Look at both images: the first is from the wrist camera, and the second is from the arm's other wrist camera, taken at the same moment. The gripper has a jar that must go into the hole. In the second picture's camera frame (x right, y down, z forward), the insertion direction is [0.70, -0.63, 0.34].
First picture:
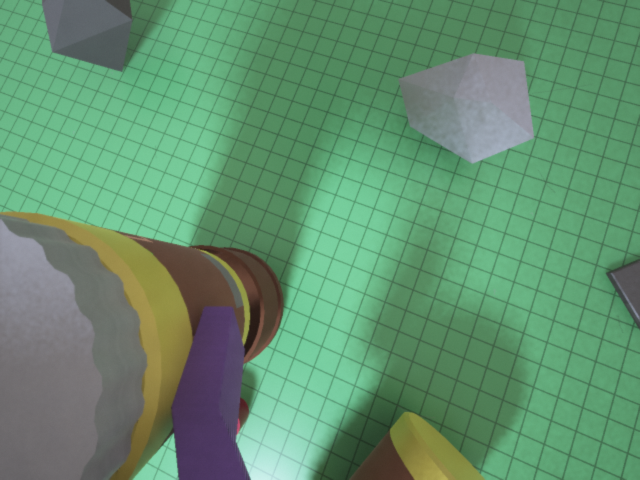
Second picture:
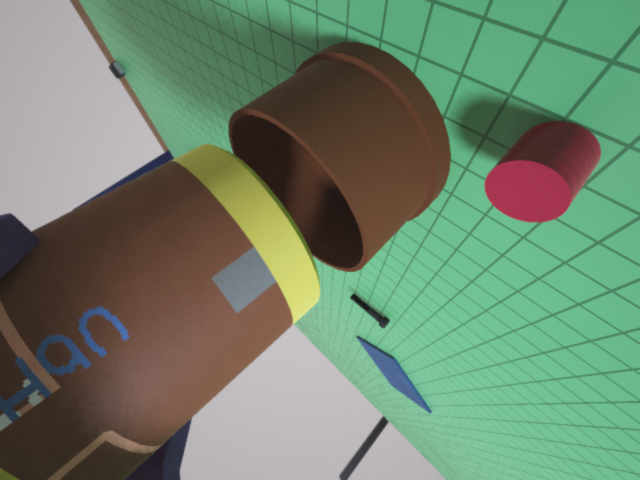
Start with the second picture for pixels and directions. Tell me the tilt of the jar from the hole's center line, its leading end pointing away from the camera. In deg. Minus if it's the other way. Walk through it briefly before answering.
If it were straight, the jar would be seen about 77° from end-on
It's seen about 74° from end-on
Its rear end leans 77 - 74 = 3° nearer to the camera, so its leading end points further from the camera
So: 3
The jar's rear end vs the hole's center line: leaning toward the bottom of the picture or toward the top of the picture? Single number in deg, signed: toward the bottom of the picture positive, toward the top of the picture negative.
-4
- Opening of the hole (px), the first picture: (197, 312)
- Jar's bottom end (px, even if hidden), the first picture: (181, 317)
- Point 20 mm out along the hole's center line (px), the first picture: (177, 318)
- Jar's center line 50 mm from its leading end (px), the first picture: (110, 340)
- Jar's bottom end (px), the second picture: (258, 228)
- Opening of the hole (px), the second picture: (292, 200)
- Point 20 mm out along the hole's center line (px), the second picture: (251, 234)
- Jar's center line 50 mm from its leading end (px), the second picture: (120, 325)
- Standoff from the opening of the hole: 16.5 mm
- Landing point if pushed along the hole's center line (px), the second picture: (292, 200)
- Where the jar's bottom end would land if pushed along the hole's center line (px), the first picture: (197, 313)
